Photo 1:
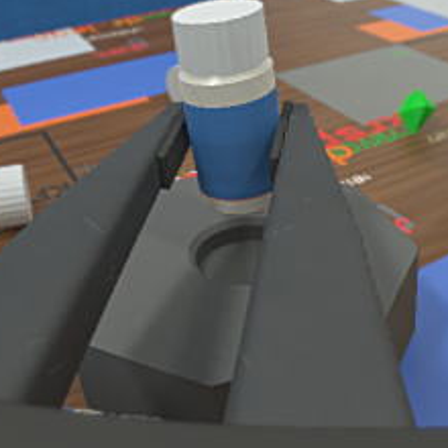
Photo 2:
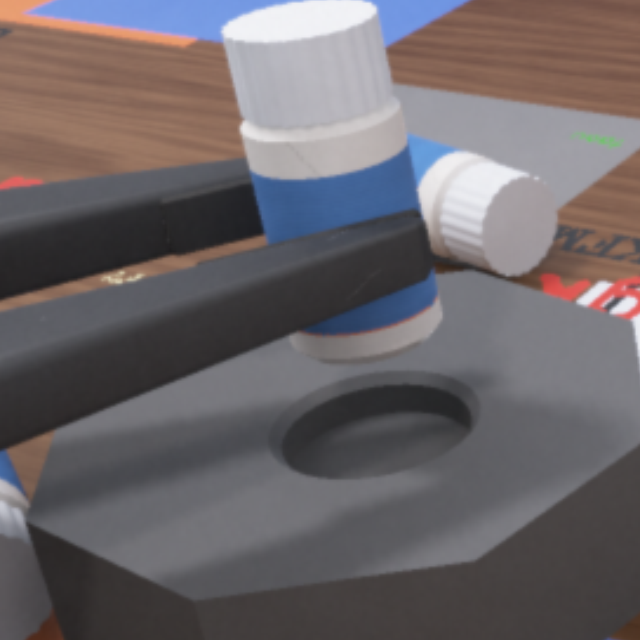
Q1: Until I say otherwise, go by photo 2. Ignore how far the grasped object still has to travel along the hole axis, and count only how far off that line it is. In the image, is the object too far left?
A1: No
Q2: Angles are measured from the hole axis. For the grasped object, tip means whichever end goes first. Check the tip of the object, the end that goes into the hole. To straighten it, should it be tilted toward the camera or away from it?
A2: Away from it
